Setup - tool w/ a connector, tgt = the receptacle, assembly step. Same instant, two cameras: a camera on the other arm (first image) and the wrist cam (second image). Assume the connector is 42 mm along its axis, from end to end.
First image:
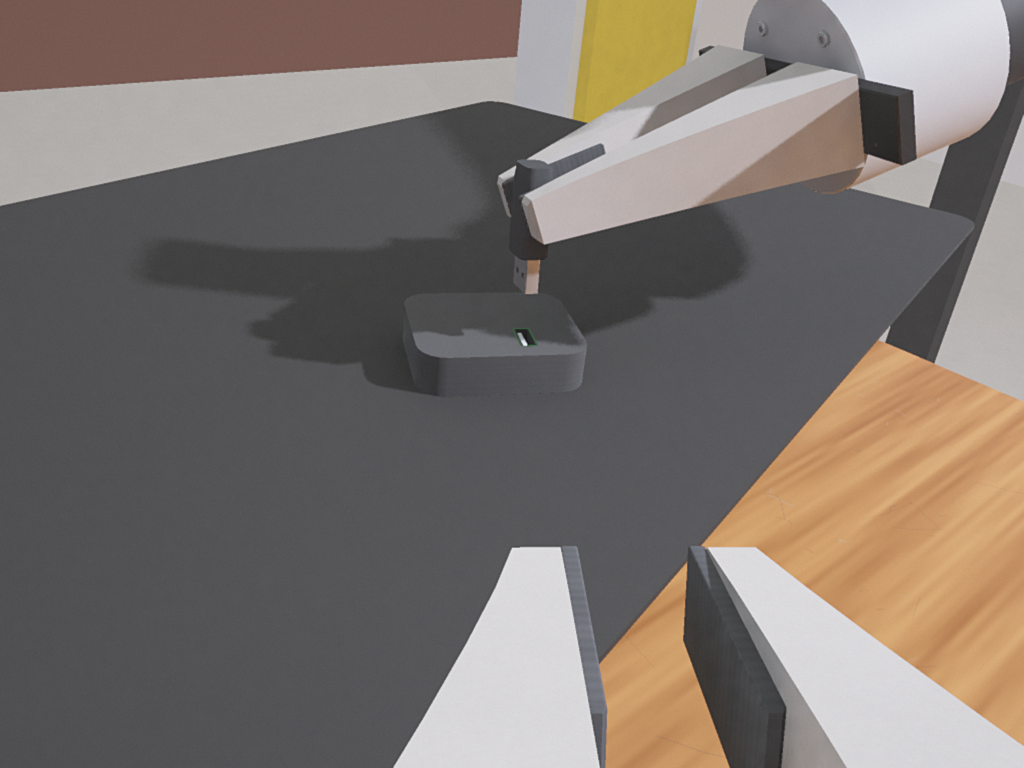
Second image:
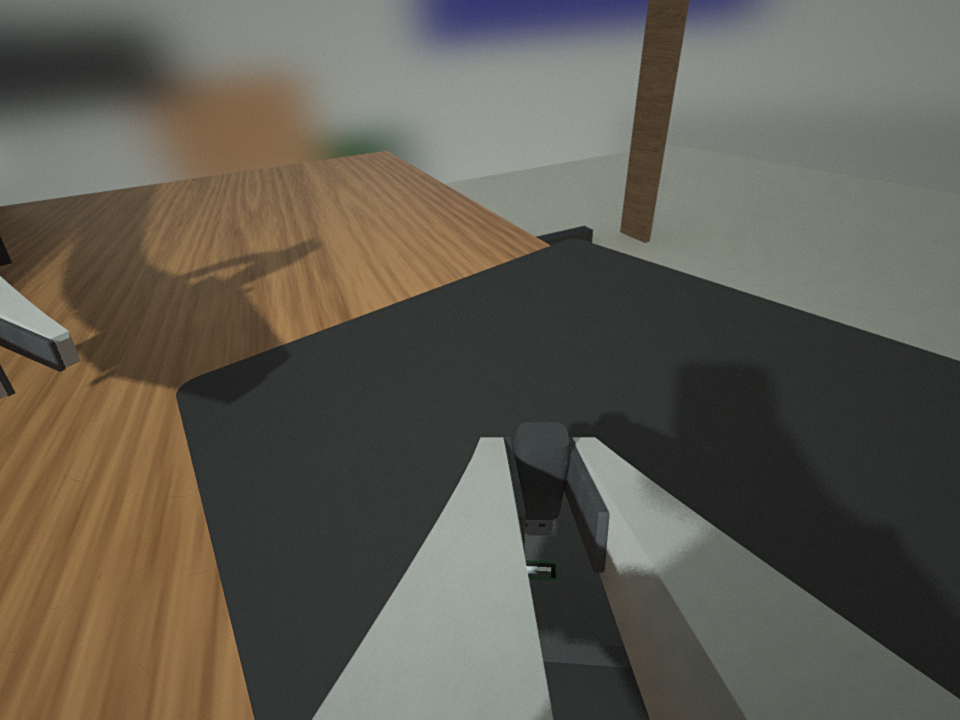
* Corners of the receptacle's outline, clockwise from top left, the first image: (514, 329), (527, 328), (536, 345), (522, 345)
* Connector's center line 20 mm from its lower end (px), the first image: (529, 230)
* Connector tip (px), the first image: (525, 288)
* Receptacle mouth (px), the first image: (525, 337)
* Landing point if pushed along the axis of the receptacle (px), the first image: (519, 339)
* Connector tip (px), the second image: (531, 529)
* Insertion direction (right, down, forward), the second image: [0.07, 0.81, 0.58]
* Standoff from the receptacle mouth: 19.3 mm
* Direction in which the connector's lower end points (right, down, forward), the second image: [-0.01, 0.81, 0.58]
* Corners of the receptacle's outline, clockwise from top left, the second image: (518, 561), (555, 563), (556, 578), (517, 576)
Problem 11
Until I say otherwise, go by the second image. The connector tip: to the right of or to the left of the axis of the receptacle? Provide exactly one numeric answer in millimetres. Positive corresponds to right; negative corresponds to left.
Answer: -1.9
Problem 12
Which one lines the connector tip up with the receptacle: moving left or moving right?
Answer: Right
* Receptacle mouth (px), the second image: (536, 570)
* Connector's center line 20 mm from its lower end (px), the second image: (536, 488)
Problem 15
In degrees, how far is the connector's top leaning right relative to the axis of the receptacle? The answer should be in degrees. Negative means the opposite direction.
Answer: 4
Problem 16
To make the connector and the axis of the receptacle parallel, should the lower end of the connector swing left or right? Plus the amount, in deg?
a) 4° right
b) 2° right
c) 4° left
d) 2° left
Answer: a
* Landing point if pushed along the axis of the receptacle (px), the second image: (530, 563)
